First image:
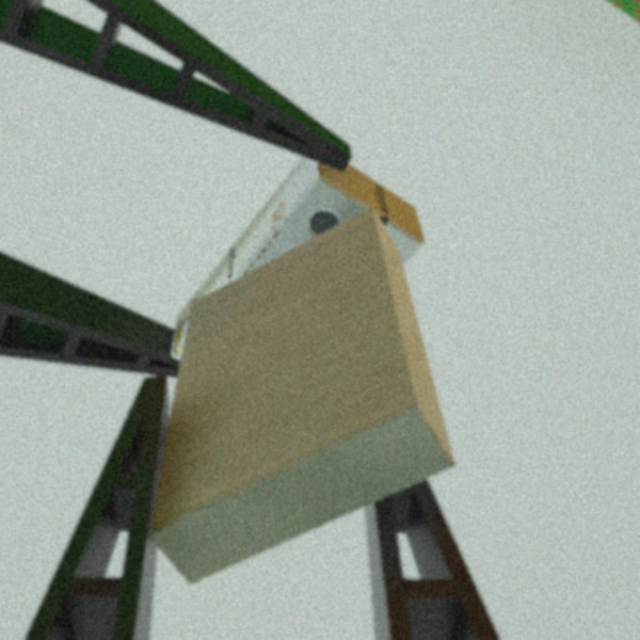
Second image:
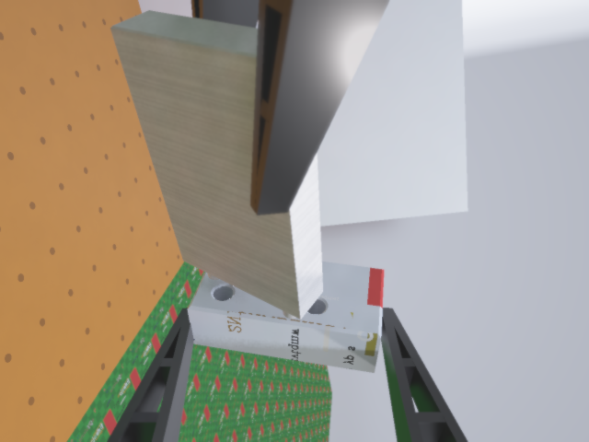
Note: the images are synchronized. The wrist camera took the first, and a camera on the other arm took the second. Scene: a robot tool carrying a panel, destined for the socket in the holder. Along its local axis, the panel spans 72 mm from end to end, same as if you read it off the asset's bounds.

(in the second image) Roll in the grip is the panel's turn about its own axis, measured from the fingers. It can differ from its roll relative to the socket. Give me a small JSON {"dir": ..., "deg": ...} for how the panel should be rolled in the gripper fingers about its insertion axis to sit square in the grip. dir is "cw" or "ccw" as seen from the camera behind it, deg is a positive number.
{"dir": "cw", "deg": 31}
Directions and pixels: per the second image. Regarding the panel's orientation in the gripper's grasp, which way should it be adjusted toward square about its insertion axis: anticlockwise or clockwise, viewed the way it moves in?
Clockwise
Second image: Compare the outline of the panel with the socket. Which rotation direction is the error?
Clockwise
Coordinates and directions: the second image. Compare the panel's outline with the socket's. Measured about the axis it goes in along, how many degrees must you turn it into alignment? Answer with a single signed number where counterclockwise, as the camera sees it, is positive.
+24 degrees
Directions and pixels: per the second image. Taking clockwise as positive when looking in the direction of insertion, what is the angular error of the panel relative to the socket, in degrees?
24°
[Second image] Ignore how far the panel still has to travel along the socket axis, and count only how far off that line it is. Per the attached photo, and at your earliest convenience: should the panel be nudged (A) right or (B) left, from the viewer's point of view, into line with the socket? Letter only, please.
A
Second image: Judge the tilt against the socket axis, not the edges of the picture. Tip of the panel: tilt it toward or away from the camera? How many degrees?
Toward, 3°
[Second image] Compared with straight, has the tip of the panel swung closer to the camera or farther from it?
farther
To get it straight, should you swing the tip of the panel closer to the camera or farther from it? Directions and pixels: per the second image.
closer
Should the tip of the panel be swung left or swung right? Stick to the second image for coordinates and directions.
It should be swung left.
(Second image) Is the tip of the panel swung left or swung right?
It's swung right.
